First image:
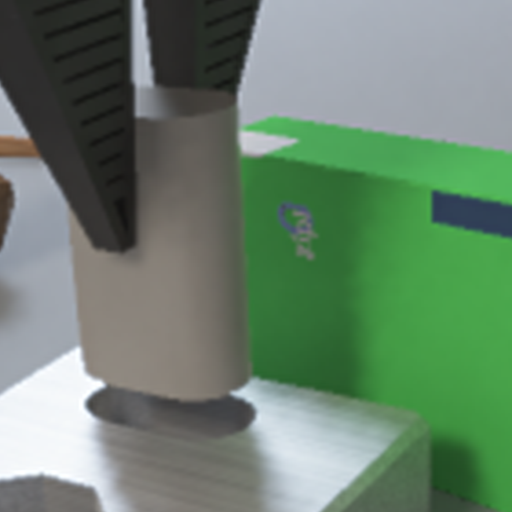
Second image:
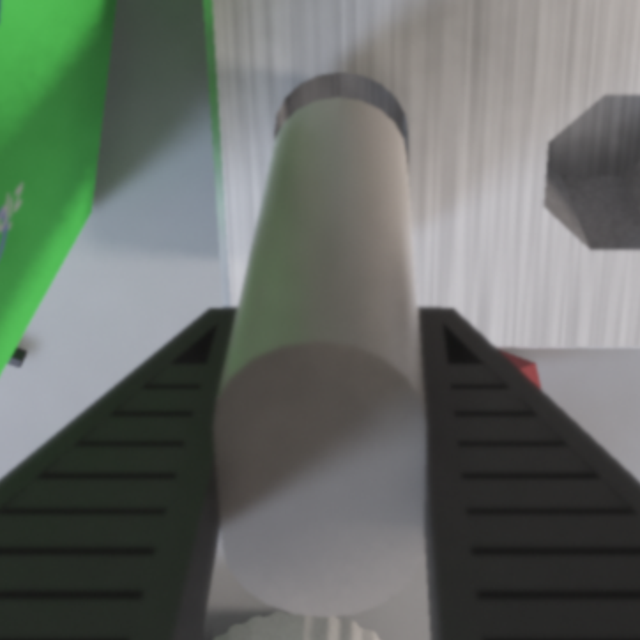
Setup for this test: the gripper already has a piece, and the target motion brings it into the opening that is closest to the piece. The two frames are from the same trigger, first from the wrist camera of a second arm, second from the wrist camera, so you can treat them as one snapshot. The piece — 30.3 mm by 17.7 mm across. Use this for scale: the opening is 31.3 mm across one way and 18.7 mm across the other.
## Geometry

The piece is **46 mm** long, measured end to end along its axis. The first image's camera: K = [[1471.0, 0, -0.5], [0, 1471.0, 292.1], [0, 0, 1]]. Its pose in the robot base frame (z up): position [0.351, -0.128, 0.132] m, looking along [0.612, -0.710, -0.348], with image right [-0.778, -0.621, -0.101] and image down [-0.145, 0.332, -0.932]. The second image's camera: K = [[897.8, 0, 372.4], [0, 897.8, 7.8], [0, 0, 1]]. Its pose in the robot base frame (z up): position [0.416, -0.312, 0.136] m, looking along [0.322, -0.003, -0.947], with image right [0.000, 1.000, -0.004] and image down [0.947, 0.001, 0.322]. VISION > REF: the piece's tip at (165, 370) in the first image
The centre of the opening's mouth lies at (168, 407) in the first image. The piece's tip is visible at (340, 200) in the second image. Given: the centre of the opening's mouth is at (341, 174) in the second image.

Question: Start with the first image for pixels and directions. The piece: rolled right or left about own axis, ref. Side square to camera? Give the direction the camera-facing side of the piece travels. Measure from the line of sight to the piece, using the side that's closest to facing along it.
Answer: Left
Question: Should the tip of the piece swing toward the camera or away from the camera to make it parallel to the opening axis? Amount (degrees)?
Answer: 0 deg
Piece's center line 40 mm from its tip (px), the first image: (148, 140)
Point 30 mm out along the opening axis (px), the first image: (157, 240)
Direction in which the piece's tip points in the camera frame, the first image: [0.11, 0.93, 0.35]
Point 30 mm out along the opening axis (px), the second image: (331, 310)
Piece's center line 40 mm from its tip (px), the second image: (325, 430)
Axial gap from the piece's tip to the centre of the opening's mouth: 0.0069 m
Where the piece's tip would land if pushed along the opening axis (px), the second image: (342, 175)
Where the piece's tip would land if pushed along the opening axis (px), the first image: (167, 407)
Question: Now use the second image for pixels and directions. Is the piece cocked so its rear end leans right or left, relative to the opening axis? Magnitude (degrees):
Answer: 0 deg
